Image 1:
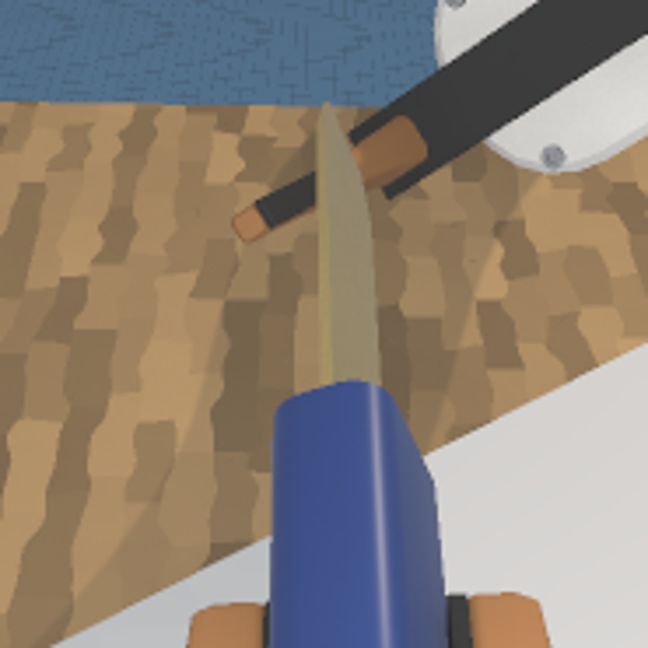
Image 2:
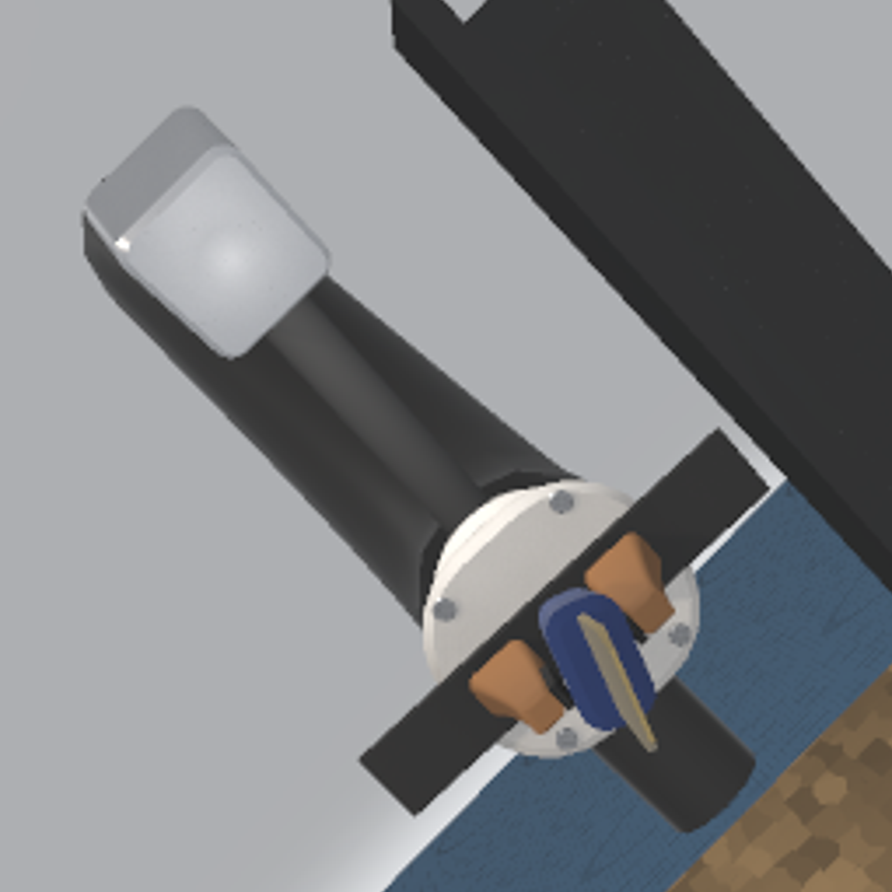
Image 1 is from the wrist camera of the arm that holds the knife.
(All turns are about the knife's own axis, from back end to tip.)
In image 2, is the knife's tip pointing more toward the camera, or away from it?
Toward

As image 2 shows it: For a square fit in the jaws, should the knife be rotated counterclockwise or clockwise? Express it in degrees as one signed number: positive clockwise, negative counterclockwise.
-19

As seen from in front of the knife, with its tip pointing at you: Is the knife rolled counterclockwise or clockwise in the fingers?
Clockwise

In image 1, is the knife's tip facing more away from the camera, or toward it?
Away

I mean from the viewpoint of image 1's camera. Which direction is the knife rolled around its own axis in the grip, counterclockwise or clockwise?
Counterclockwise
